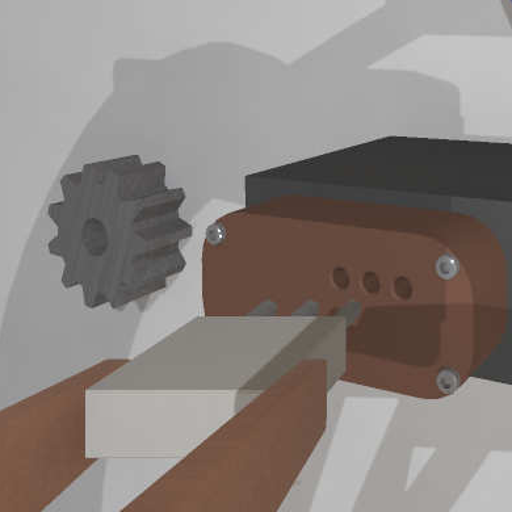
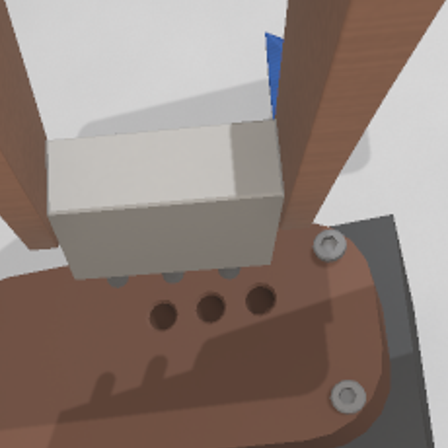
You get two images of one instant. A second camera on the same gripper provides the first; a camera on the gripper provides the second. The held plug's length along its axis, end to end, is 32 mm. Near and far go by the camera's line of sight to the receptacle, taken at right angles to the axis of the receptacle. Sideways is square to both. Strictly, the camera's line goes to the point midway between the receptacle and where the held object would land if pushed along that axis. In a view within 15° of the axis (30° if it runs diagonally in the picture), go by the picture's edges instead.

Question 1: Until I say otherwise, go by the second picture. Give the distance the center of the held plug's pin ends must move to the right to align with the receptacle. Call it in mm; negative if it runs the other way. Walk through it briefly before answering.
Tip at [173, 273], receptacle at [209, 308]
Gap along the axis ≈ 14.1 mm
Pushed straight in, it lands at [201, 300]
Its miss has a component of 7.2 px to the left
Scale that way ≈ 6.12 px/mm
Offset = 7.2 / 6.12 = 1.2 mm
=> +1.2
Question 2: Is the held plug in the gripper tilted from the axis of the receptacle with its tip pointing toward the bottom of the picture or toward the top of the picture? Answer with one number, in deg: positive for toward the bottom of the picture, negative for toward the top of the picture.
+2
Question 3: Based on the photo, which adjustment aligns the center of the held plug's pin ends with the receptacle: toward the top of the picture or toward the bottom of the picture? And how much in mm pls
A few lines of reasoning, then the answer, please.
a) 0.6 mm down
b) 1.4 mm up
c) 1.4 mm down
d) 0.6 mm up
Tip at [173, 273], receptacle at [209, 308]
Gap along the axis ≈ 14.1 mm
Pushed straight in, it lands at [201, 300]
Its miss has a component of 8.5 px toward the top of the picture
Scale that way ≈ 6.04 px/mm
Offset = 8.5 / 6.04 = 1.4 mm
=> c
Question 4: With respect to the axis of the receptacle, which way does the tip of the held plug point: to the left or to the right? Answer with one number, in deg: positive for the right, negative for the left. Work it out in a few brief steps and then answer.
Tip at [173, 273]
30 mm back along its center line: [162, 172]
If it were straight, that would be at [84, 190]
The difference has a component of 74.3 px to the right
At about 8.6 px/mm, that's 74.3 / 8.6 = 8.6 mm
Its rear end leans asin(8.6 / 30) = 17° that way, so its tip points to the left
=> -17
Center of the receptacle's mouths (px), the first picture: [369, 283]
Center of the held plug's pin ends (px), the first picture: [311, 308]
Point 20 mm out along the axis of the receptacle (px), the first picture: [288, 333]
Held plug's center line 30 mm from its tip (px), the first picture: [187, 417]
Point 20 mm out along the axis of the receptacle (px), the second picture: [167, 268]
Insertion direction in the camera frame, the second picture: [0.39, 0.22, 0.90]
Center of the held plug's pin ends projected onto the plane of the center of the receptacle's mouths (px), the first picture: [365, 276]
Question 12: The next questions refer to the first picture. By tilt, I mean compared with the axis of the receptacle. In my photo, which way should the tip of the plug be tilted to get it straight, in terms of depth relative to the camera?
Toward the camera
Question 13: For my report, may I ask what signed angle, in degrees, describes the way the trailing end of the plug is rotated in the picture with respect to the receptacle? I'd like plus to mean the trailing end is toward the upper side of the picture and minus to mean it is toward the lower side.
-8°
